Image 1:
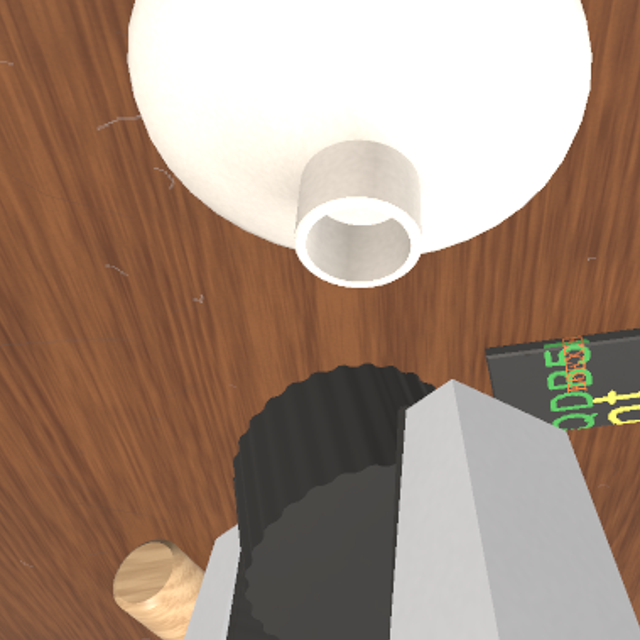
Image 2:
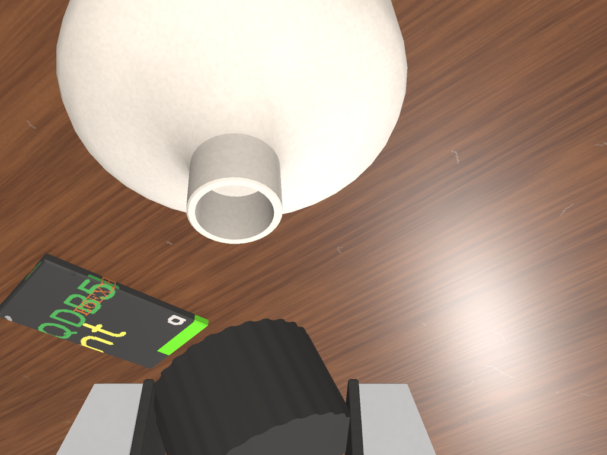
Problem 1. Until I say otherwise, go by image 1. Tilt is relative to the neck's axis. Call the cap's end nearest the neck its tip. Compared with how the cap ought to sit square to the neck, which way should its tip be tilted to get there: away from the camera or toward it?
Toward it
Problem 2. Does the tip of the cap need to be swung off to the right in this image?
Yes.
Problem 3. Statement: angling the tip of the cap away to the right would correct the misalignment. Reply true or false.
true
